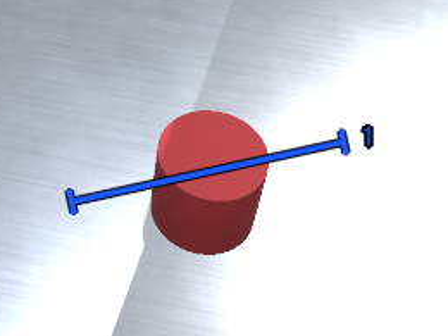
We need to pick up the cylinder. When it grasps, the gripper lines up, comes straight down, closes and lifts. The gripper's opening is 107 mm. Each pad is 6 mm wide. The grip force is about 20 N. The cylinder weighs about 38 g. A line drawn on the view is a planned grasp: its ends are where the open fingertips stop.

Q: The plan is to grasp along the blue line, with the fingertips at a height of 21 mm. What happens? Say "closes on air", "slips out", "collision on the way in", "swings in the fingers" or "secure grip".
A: secure grip
